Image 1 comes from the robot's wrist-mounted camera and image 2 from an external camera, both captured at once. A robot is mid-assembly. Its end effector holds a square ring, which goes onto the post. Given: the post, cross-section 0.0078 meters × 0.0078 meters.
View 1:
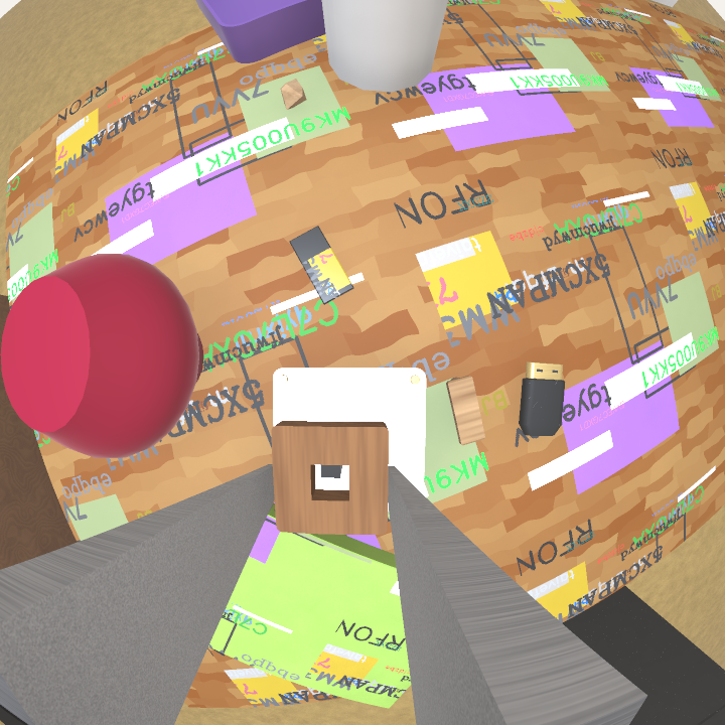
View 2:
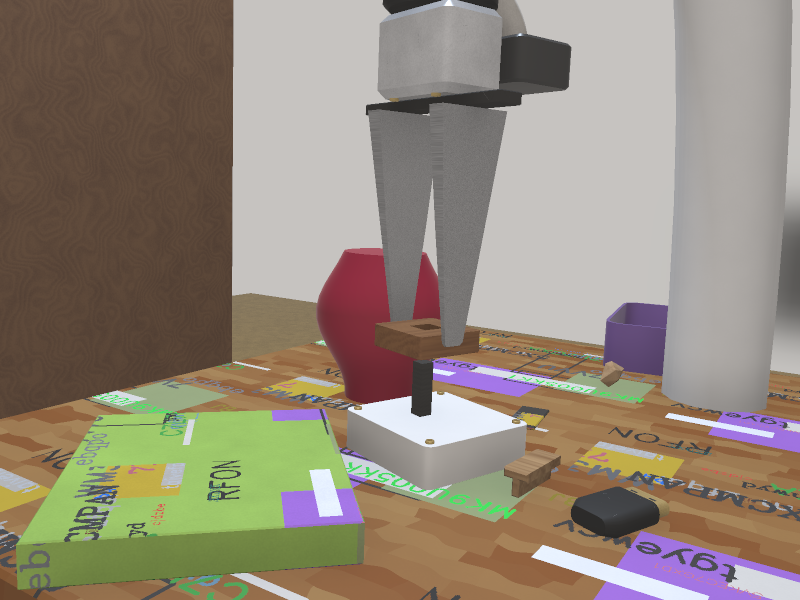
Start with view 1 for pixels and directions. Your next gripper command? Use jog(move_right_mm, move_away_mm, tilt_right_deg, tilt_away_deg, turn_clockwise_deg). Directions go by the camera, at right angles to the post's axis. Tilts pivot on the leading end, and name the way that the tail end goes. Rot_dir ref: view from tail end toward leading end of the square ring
jog(-1.3, 0.8, 0, 0, 0)
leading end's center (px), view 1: [332, 473]
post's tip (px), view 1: [330, 468]
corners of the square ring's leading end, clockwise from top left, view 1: [278, 420], [386, 421], [385, 521], [283, 519]
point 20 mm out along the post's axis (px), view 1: [325, 484]
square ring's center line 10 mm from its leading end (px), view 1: [330, 481]
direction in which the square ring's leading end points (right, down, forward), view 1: [0.00, 0.00, 1.00]
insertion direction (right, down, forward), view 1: [0.00, 0.00, 1.00]
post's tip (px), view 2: [423, 361]
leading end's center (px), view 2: [426, 348]
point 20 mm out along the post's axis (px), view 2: [424, 325]
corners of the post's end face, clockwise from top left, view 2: [413, 360], [424, 359], [433, 362], [422, 363]
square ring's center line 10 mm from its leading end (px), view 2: [427, 330]
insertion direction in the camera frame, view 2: [-0.04, 0.99, 0.14]
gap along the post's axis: 7.5 mm
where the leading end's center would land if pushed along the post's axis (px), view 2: [425, 362]
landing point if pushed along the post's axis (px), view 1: [334, 468]

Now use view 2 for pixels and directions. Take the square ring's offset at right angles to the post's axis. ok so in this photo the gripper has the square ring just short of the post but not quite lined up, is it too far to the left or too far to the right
too far to the right

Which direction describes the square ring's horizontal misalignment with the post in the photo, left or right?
Right
